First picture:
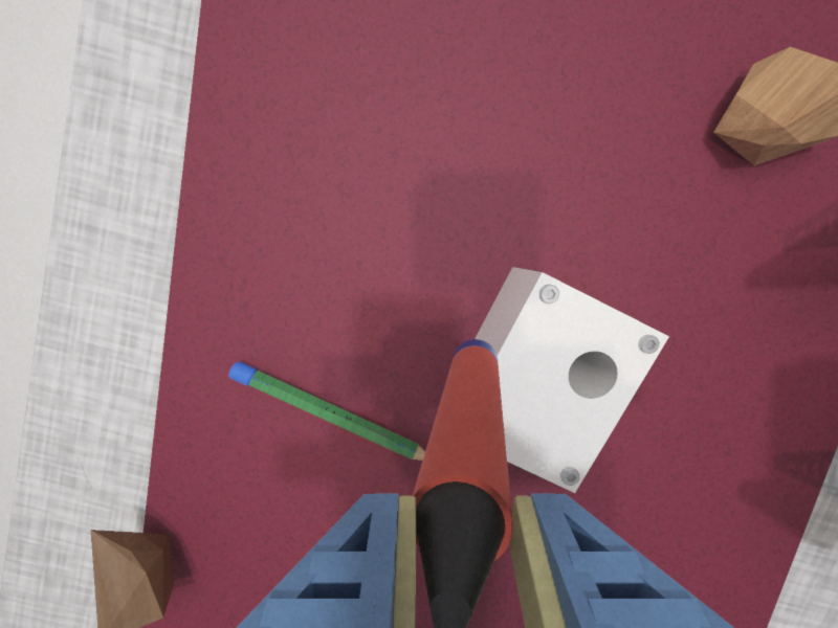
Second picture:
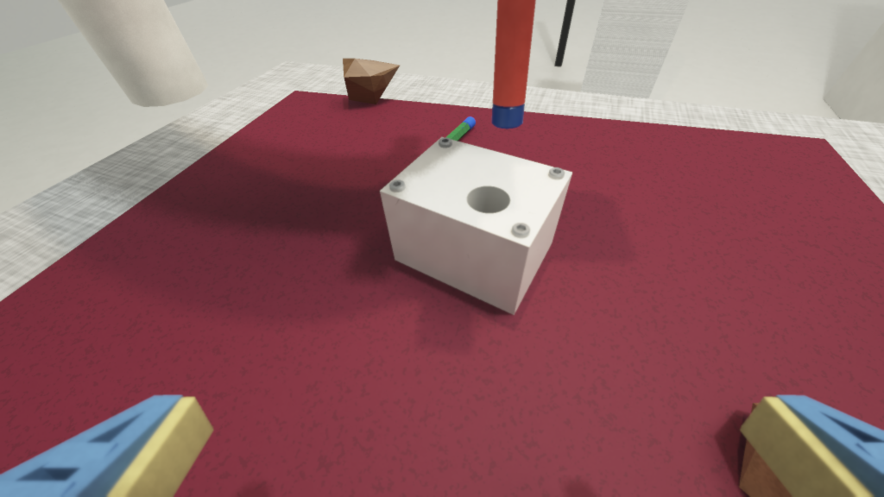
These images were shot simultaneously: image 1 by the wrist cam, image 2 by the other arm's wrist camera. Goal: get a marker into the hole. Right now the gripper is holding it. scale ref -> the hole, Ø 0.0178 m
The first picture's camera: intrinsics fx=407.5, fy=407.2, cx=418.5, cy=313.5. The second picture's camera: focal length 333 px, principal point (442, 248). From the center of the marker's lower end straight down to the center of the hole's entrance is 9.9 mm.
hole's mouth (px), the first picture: (592, 375)
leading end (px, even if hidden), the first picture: (475, 359)
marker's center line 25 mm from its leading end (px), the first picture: (473, 385)
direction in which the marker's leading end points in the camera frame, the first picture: [0.16, -0.17, 0.97]
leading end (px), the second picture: (506, 124)
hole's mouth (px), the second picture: (488, 199)
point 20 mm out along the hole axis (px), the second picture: (491, 155)
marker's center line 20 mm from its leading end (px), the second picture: (510, 77)
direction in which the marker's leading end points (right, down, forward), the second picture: [0.04, 0.79, 0.61]
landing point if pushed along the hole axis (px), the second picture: (504, 143)
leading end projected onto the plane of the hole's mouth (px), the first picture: (471, 352)
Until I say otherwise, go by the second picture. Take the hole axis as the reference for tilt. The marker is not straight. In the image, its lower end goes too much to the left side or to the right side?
right
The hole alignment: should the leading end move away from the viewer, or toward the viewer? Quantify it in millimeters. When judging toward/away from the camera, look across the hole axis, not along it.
44.1 mm toward
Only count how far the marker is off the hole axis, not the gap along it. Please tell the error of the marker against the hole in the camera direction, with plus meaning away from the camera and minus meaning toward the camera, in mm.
+44.1 mm
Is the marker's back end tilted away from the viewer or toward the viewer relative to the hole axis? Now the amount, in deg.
9 degrees away
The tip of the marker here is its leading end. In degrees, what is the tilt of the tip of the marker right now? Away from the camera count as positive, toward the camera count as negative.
-9°
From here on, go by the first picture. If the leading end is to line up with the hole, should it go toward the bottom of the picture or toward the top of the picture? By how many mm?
8.3 mm down
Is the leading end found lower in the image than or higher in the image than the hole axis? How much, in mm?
8.3 mm higher
